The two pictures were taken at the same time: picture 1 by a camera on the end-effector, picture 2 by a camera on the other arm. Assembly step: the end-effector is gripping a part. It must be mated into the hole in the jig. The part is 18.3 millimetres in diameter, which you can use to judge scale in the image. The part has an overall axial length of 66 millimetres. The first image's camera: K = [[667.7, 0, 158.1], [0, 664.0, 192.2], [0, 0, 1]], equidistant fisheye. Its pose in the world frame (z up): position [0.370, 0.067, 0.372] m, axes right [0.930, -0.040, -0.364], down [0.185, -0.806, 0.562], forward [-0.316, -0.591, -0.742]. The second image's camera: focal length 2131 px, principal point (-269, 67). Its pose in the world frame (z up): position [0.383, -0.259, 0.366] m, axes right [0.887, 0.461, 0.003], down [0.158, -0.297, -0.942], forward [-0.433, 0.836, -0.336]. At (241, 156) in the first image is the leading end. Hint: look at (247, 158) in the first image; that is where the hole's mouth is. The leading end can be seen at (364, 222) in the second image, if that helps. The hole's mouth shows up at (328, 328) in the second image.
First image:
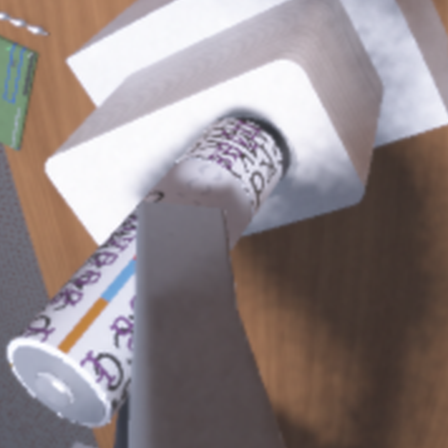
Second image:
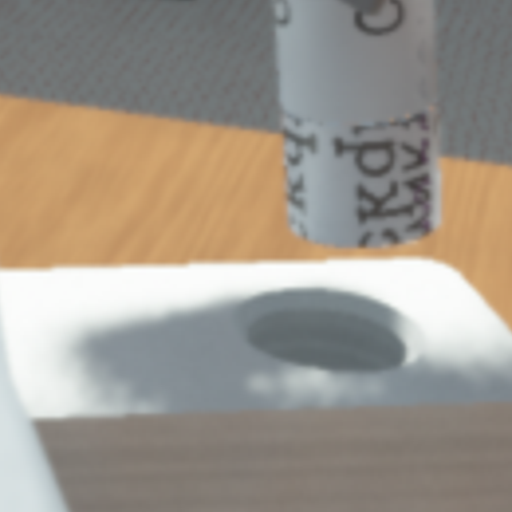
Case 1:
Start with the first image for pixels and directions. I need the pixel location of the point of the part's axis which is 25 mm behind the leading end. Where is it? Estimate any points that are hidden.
(185, 226)
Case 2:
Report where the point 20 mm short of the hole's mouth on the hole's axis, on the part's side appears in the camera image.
(222, 209)
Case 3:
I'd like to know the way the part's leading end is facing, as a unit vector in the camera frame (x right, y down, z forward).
[0.49, -0.55, 0.68]
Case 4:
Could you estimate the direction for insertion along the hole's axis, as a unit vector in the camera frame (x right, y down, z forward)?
[0.36, -0.56, 0.74]
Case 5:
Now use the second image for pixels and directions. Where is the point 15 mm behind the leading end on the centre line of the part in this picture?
(358, 107)
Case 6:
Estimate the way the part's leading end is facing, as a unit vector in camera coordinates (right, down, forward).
[0.13, 0.95, 0.29]
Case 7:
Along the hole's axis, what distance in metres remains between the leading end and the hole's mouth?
0.011 m
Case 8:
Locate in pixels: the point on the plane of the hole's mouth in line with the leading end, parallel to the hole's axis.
(354, 305)
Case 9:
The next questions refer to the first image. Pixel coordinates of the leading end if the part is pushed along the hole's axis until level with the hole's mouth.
(255, 129)
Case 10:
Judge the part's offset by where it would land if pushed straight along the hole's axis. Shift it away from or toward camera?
Away
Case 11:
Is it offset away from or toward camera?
Toward
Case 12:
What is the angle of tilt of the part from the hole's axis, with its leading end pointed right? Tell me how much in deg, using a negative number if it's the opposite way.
7
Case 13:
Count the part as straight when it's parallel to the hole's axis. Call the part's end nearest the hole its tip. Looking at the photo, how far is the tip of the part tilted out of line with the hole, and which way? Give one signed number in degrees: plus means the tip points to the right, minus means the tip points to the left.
7°
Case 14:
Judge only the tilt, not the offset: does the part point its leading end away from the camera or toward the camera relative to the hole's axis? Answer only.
Toward
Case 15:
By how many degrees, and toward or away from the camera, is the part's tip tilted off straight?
4 degrees, toward the camera.
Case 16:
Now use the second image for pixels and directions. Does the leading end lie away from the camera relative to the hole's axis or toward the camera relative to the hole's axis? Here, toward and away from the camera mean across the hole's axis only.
Away
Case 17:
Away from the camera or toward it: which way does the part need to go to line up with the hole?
toward
